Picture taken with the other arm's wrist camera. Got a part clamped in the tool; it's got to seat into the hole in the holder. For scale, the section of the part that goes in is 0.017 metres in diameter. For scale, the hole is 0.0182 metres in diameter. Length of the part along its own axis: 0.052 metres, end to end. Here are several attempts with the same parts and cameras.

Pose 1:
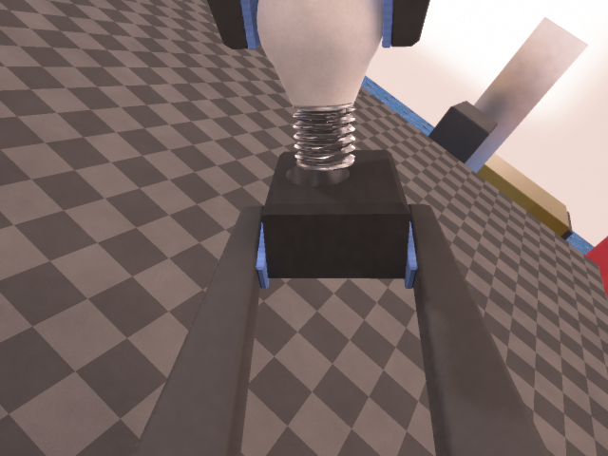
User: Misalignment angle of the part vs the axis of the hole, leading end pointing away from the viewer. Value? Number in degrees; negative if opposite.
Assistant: -6.9

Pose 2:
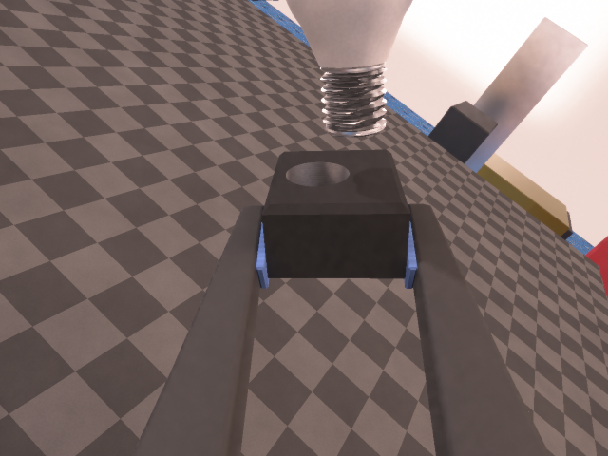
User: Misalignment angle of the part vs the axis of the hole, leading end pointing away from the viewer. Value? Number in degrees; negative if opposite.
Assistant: -1.0

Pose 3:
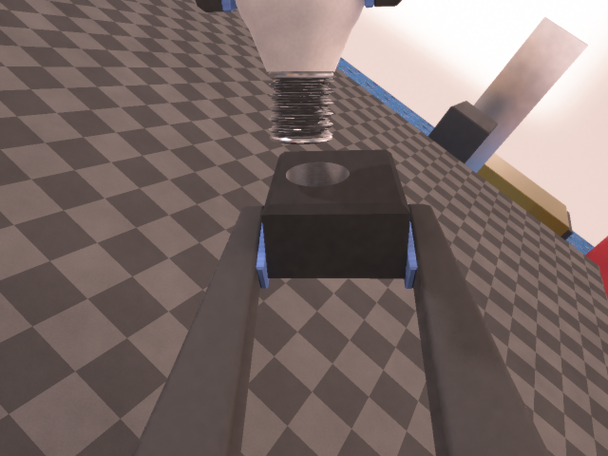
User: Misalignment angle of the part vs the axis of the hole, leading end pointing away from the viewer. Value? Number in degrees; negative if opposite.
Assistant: -10.7
